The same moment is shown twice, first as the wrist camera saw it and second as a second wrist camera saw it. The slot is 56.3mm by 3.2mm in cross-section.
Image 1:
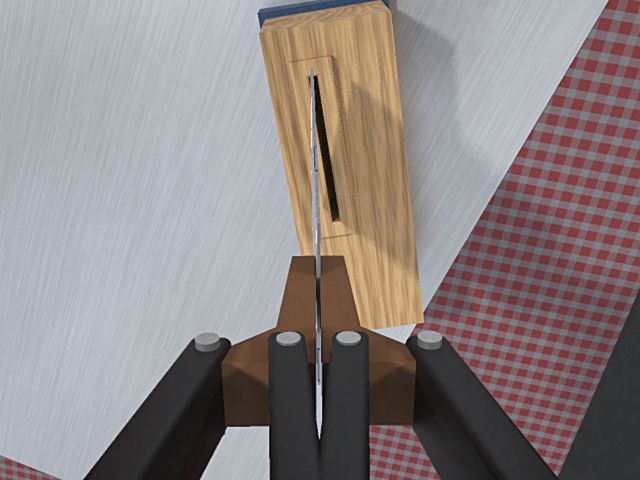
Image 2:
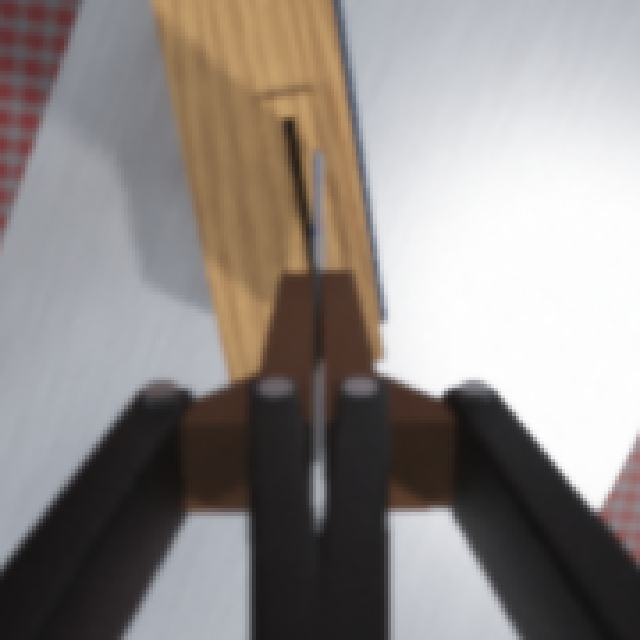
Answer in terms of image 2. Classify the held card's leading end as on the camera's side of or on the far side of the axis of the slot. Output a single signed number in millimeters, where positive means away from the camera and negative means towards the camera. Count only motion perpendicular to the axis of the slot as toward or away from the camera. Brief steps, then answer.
Image 2: leading end at (322, 259), slot at (305, 221)
Image 1: leading end at (312, 141), slot at (325, 153)
Let g be the gap along the axis, d the offset away from image 2's camera, and s the offset to the right in image 2
s ≈ 4.8 mm
In image 2 it looks 9.7 mm out along the axis: 0.26 g + 0.97 d - 0.04 s = 9.7
In image 1 it looks -4.2 mm out along the axis: 0.31 g - 0.95 d - 0.08 s = -4.2
Solving: g = 10.4 mm, d = 7.4 mm
Final answer: 7.4

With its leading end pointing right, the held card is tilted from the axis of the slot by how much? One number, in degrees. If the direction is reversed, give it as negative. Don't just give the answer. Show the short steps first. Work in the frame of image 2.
Leading end at (322, 259)
50 mm back along its center line: (319, 283)
If it were straight, that would be at (323, 329)
The difference has a component of 4.8 px left
At about 4.78 px/mm, that's 4.8 / 4.78 = 1.0 mm
Its rear end leans asin(1.0 / 50) = 1° that way, so its leading end points right
Final answer: 1

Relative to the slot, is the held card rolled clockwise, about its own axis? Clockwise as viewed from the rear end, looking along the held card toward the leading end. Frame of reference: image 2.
Yes

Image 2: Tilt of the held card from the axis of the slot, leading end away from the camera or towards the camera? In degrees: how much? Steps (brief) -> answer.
If it were straight, the held card would be seen about 17° from end-on
It's seen about 6° from end-on
Its rear end leans 17 - 6 = 11° towards the camera, so its leading end points away from the camera
Final answer: Away, 11°
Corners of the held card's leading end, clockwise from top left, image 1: (310, 71), (313, 71), (314, 203), (311, 203)
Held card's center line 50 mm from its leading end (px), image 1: (315, 225)
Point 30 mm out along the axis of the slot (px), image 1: (326, 182)
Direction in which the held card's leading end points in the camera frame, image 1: [-0.03, -0.60, 0.80]
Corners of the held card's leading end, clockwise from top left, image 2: (320, 160), (324, 160), (325, 356), (321, 356)
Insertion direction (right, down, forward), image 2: [0.00, -0.28, 0.96]
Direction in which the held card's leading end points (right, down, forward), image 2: [0.02, -0.09, 1.00]
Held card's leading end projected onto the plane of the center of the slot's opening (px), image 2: (322, 248)
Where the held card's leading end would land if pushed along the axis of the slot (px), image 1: (312, 133)
